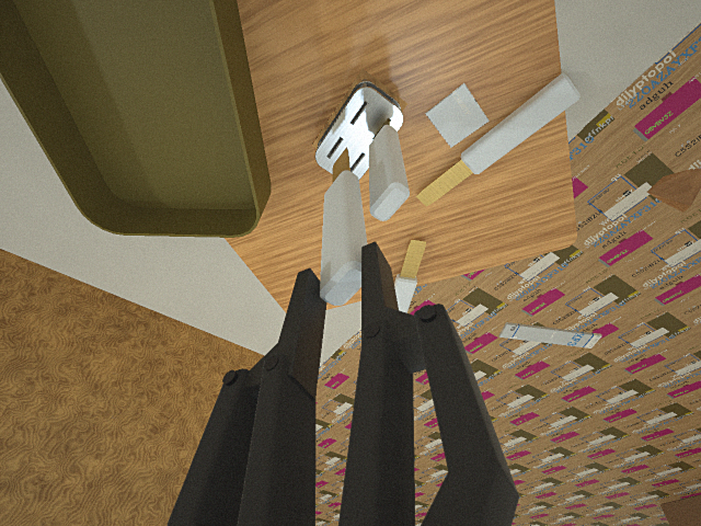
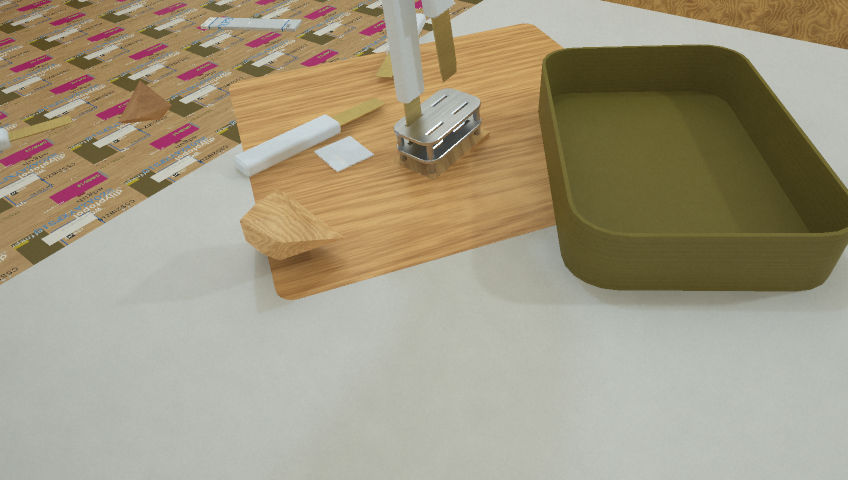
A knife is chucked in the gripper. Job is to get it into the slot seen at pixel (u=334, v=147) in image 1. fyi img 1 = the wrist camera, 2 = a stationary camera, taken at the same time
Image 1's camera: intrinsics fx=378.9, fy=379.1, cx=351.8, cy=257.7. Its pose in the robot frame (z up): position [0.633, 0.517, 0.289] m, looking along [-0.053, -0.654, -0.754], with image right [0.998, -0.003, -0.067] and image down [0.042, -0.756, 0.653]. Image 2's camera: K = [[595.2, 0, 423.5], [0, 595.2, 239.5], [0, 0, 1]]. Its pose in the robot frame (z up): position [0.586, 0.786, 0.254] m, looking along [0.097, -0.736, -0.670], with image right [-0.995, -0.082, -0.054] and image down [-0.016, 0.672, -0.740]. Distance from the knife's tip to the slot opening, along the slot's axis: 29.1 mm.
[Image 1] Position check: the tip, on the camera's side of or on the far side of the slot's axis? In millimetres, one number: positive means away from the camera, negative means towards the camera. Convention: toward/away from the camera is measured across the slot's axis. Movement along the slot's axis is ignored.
-6.9
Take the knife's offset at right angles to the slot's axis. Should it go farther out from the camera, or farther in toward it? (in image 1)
Farther out from the camera, 6.9 mm.
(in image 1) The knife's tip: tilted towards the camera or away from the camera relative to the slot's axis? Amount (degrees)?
away, 2.9°
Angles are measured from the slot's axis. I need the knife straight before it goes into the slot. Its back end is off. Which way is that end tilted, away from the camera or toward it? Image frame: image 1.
Toward the camera.
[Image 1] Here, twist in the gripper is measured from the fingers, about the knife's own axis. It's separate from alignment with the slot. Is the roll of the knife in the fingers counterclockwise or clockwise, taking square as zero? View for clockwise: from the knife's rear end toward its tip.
counterclockwise
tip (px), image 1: (340, 155)
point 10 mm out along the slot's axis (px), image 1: (334, 153)
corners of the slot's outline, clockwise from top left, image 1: (340, 137), (342, 139), (329, 157), (327, 156)
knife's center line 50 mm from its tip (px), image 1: (341, 188)
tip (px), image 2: (449, 77)
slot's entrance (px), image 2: (460, 107)
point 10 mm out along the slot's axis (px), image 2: (459, 96)
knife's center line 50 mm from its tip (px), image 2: (439, 8)
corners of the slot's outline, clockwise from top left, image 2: (452, 113), (466, 102), (468, 102), (454, 113)
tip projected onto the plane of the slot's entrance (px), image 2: (452, 112)
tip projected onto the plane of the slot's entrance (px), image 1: (342, 139)
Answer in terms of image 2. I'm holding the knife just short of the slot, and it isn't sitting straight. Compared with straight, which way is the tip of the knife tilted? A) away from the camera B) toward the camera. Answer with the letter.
A
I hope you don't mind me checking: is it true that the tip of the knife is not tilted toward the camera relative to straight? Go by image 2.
Yes
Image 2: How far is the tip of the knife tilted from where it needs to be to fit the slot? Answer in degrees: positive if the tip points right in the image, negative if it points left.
+3.9°
